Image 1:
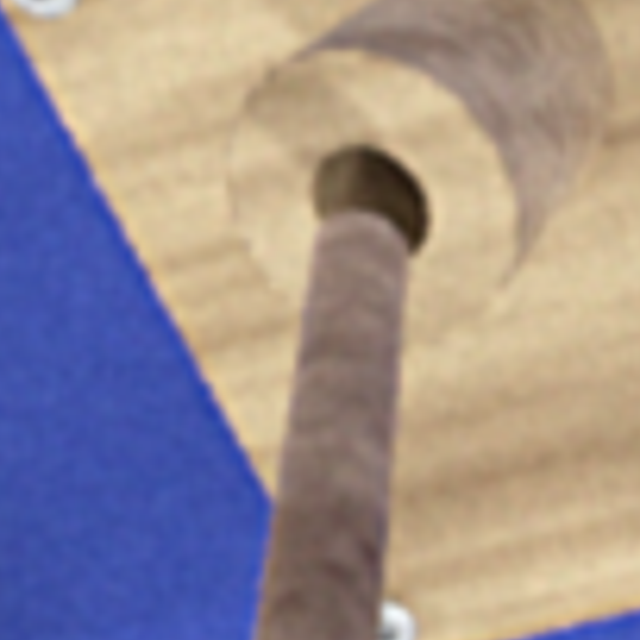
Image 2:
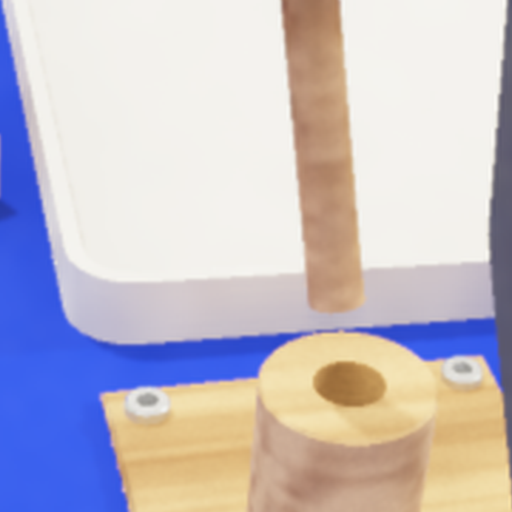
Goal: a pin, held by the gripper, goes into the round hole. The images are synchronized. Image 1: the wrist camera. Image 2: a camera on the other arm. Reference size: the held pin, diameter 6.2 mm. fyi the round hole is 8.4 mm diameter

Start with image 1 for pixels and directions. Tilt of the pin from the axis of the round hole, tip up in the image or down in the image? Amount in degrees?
Up, 13°
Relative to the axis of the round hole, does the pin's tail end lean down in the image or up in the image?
Down
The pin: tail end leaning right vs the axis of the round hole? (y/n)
Yes
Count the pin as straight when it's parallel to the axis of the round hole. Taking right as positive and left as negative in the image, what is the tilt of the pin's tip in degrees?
-10°
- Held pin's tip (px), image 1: (361, 255)
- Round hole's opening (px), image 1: (371, 207)
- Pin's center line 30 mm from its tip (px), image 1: (329, 536)
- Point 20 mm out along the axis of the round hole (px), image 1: (280, 300)
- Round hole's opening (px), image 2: (349, 383)
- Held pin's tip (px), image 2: (336, 302)
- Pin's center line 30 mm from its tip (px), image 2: (313, 34)
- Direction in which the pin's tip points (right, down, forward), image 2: [0.03, 0.93, 0.35]
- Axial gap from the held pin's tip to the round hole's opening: 11.1 mm
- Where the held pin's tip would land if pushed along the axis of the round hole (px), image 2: (327, 382)
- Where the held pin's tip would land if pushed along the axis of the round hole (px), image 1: (406, 206)
